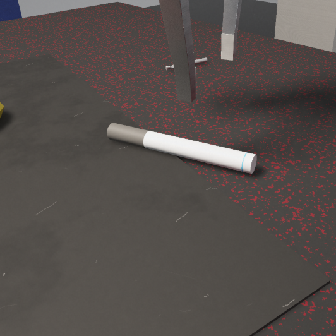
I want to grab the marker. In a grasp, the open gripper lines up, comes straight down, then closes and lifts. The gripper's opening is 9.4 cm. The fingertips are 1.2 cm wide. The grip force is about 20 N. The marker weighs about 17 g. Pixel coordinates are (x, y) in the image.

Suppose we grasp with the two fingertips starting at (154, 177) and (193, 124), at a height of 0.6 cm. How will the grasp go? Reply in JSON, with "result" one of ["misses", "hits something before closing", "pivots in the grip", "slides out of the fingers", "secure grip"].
{"result": "secure grip"}
